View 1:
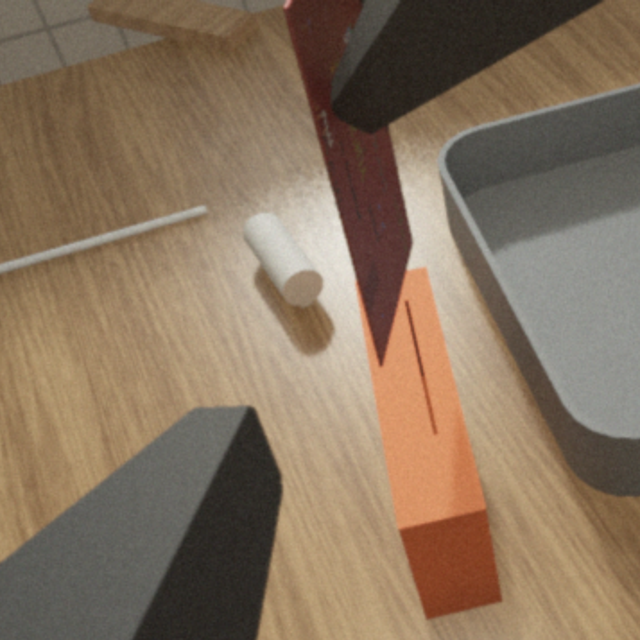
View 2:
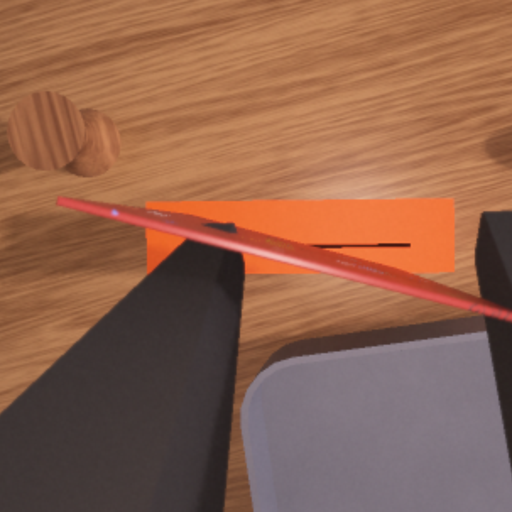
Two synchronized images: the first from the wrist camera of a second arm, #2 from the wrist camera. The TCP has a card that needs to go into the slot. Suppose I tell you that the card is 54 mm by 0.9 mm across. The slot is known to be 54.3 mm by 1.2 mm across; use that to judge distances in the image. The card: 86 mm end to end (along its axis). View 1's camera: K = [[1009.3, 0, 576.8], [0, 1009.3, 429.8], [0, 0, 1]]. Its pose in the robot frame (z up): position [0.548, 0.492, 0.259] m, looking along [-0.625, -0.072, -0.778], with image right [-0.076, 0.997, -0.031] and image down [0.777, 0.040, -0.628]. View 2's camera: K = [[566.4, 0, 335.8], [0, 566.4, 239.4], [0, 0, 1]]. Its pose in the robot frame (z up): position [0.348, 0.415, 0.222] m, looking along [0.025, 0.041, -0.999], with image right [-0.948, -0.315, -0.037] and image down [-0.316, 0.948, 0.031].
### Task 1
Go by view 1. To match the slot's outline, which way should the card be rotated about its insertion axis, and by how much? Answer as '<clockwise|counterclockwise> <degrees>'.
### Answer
counterclockwise 15.4
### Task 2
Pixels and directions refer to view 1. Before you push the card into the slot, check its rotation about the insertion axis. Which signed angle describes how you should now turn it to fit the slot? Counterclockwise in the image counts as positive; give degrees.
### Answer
+15.4°
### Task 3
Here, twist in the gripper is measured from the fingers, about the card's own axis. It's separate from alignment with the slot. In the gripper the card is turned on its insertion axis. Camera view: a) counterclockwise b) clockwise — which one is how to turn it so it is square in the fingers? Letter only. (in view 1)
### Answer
a
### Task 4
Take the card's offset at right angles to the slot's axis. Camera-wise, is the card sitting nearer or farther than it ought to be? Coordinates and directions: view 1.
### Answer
nearer
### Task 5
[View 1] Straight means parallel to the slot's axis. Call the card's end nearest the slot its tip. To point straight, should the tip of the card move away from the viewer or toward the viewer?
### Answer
away
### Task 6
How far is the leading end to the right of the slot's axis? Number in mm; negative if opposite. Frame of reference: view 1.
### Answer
-2
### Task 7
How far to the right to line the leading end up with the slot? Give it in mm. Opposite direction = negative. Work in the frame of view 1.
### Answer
2
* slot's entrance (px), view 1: (420, 363)
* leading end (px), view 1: (397, 300)
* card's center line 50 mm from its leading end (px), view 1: (355, 121)
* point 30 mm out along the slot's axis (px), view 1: (402, 286)
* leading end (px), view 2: (295, 243)
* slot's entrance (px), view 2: (321, 246)
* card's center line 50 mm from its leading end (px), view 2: (303, 252)
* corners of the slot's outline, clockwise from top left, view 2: (237, 244), (406, 243), (406, 247), (238, 248)
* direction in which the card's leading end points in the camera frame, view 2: [-0.10, -0.02, 0.99]
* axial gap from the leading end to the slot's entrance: 30 mm
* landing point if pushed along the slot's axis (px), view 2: (305, 239)
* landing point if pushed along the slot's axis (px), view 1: (415, 377)
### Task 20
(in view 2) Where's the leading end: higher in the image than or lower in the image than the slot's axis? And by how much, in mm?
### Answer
higher, 2 mm
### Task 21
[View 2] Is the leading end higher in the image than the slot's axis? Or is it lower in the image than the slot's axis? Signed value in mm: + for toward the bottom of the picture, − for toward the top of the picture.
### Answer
-2
